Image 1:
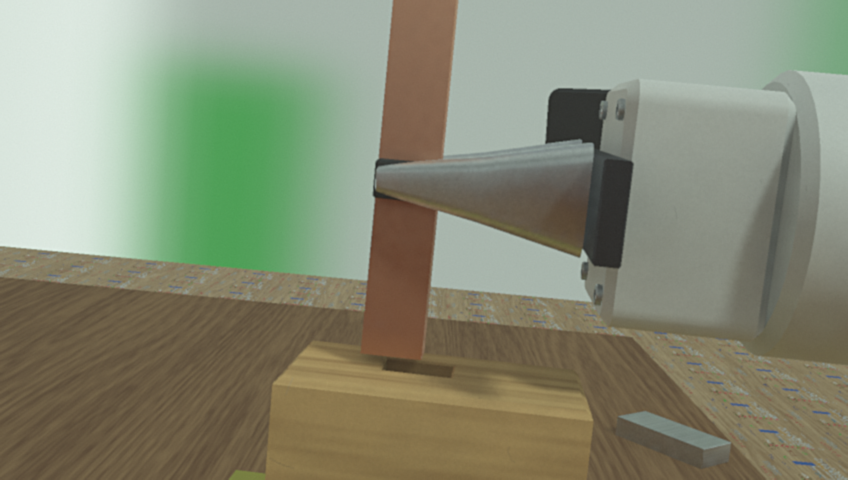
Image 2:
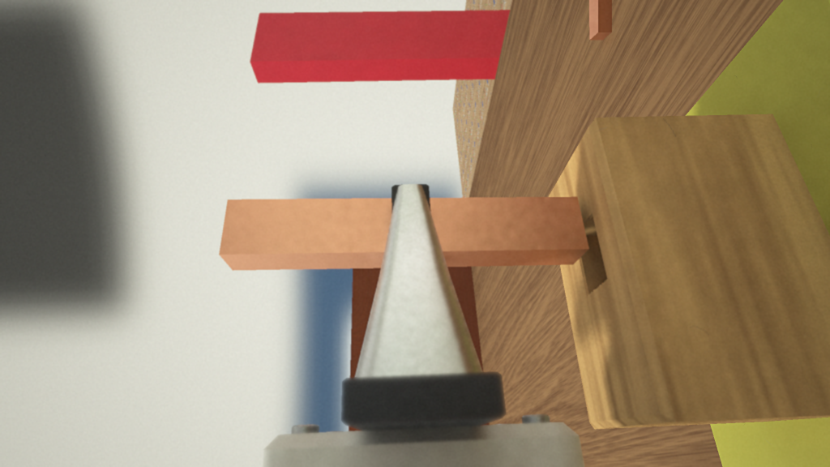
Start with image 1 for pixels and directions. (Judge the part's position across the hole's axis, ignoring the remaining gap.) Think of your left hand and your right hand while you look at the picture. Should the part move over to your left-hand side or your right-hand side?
It should move over to the right-hand side.
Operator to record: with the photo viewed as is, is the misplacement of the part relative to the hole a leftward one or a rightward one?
Leftward
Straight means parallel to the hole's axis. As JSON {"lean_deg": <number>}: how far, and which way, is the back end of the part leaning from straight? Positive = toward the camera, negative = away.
{"lean_deg": -2}
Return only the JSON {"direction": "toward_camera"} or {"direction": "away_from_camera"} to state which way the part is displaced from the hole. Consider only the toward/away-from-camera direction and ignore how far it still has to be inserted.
{"direction": "away_from_camera"}
